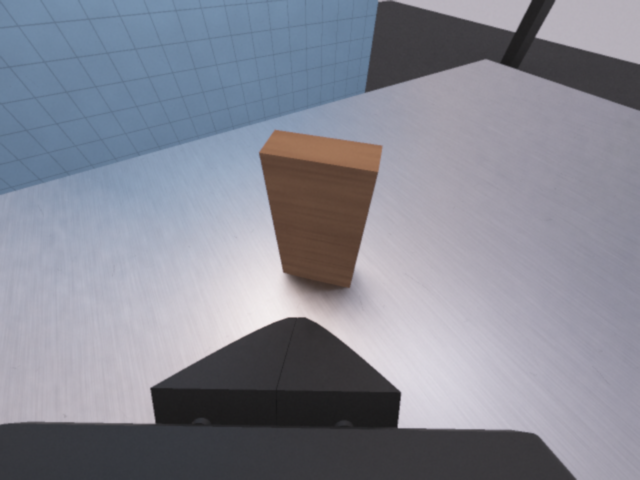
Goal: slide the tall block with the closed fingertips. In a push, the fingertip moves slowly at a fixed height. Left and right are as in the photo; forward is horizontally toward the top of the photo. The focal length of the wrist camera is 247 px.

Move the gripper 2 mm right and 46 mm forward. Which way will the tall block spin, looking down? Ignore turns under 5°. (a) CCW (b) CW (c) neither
b

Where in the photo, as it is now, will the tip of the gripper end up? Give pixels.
(305, 255)

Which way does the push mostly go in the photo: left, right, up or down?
up

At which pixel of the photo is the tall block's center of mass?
(320, 225)
